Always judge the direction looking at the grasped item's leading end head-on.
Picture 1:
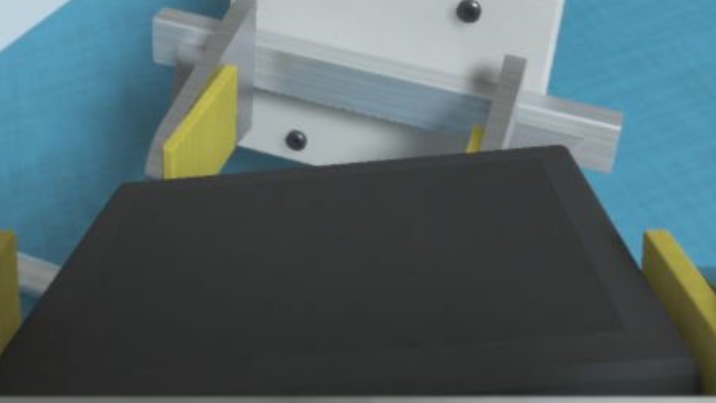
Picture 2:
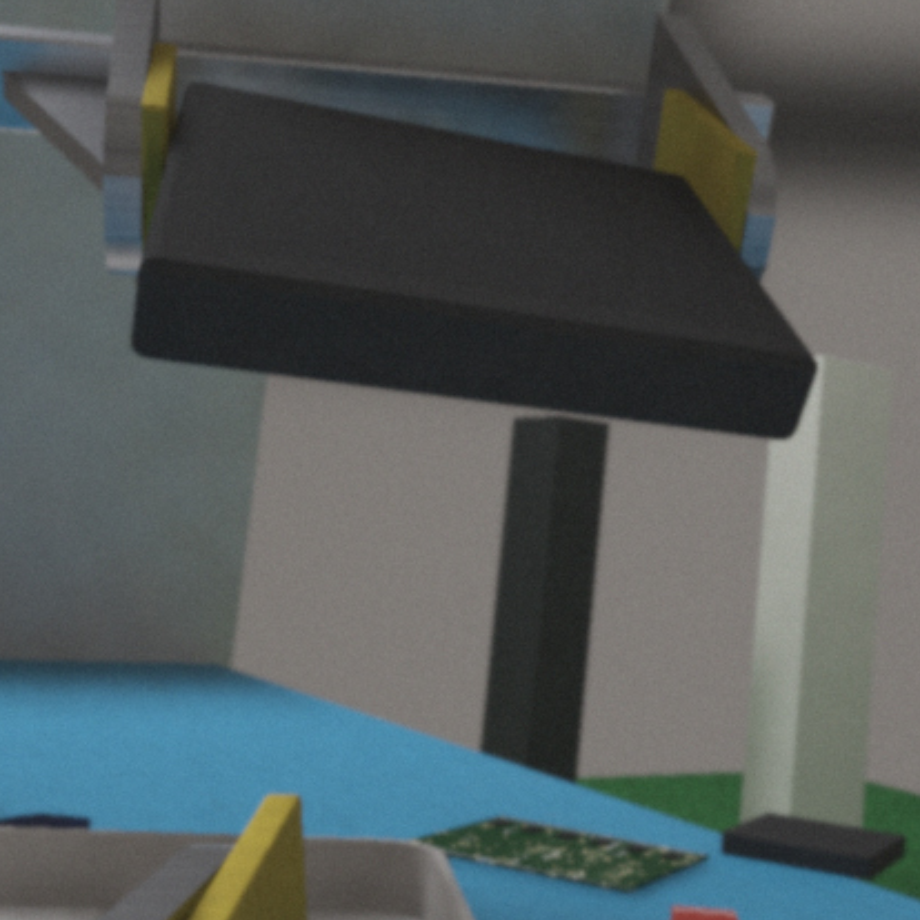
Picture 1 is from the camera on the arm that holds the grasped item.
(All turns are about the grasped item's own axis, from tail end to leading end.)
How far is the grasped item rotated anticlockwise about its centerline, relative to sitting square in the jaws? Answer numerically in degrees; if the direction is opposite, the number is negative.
-6.1
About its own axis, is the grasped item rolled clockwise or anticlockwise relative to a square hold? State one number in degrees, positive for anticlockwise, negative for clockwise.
-6.1
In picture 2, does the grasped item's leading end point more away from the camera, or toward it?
Toward
